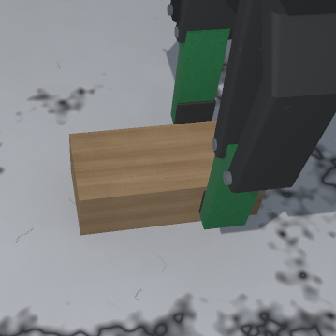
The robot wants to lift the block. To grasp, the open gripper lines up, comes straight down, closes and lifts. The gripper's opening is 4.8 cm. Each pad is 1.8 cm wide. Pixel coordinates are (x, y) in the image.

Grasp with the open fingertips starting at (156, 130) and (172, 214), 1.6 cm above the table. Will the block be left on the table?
No
